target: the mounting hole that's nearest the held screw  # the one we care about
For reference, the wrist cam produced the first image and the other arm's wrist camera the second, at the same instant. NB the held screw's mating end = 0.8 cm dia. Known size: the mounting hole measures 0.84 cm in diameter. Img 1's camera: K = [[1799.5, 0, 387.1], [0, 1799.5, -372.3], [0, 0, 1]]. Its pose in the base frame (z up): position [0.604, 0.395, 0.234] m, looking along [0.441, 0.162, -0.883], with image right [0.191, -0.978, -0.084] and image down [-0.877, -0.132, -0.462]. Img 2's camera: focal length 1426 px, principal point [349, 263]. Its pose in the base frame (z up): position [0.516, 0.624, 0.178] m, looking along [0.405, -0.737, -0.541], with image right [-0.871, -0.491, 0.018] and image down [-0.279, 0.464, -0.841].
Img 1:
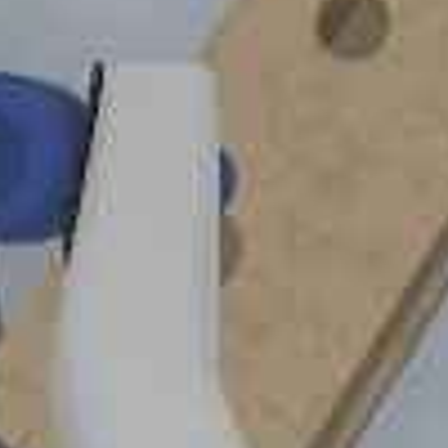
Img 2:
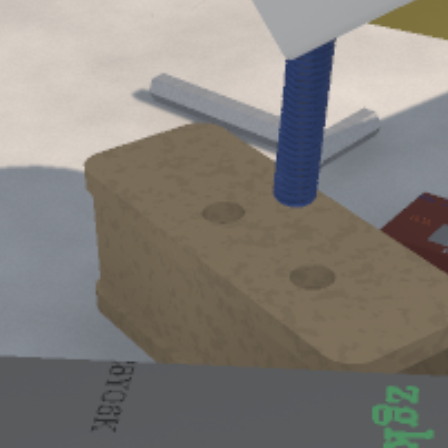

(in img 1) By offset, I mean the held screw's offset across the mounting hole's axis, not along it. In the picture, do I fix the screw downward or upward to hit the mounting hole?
Fix it downward in the picture.
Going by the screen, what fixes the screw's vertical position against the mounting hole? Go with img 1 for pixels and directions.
Bring it lower
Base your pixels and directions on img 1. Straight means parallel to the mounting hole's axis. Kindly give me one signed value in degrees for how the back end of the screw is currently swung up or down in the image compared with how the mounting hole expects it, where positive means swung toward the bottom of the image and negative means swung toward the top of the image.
+8°
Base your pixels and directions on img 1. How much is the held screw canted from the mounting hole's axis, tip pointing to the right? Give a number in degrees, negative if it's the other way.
8
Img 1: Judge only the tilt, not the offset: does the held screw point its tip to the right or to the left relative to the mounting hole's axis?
right
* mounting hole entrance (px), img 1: [203, 250]
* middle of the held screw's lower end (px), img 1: [200, 181]
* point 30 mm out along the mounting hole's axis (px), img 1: [147, 199]
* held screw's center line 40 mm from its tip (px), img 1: [42, 163]
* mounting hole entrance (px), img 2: [312, 277]
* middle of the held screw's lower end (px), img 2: [294, 194]
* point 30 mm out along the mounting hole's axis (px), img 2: [313, 130]
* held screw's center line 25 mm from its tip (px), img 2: [307, 80]
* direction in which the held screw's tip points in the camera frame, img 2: [-0.11, 0.73, 0.68]
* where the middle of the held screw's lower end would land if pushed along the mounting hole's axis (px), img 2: [294, 266]
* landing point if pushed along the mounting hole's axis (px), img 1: [225, 208]
